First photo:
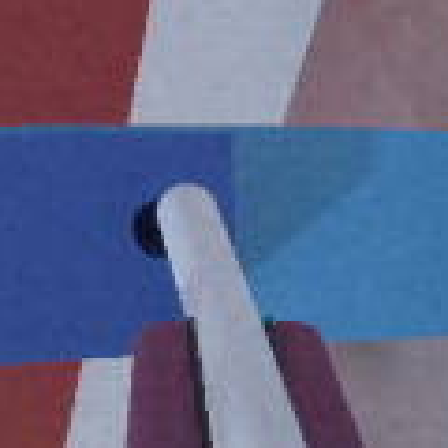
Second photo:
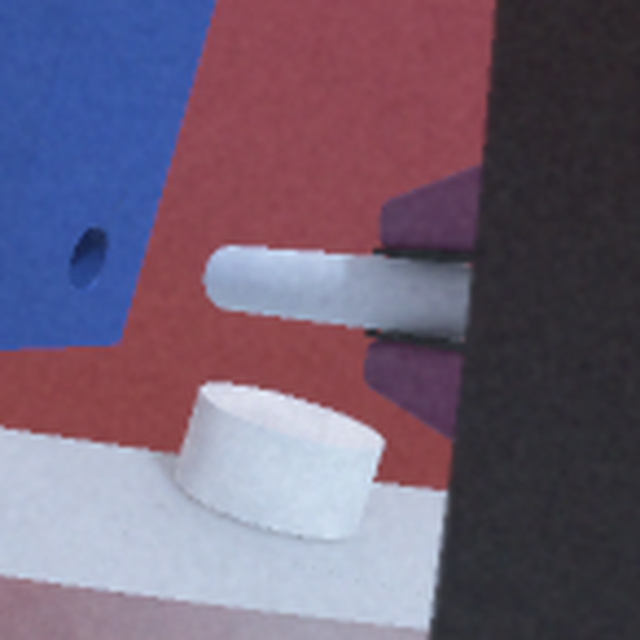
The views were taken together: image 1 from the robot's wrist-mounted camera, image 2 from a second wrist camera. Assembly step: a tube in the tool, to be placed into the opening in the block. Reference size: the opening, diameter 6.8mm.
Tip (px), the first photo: (186, 211)
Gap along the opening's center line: 14.7 mm
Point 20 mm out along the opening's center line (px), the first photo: (230, 230)
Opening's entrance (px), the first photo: (161, 228)
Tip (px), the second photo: (230, 277)
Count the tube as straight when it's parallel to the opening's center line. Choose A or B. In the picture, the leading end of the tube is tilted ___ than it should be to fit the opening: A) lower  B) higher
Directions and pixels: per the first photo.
B
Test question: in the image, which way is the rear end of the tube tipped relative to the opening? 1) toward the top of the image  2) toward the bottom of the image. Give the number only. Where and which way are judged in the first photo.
2
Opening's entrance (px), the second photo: (89, 259)
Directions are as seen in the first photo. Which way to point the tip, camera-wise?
Toward the camera.
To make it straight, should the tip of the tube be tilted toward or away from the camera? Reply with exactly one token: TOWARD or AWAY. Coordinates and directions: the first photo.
TOWARD
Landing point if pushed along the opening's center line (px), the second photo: (106, 235)
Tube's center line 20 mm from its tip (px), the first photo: (219, 309)
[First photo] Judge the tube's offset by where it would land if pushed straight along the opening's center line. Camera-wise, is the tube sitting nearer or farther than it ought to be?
nearer
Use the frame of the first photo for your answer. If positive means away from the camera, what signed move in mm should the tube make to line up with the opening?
+2.7 mm
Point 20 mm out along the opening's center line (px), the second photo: (260, 320)
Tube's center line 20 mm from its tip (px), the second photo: (370, 292)
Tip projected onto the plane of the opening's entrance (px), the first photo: (139, 211)
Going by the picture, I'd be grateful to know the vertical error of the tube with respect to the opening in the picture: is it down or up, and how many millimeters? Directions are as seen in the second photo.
Up, 2.9 mm
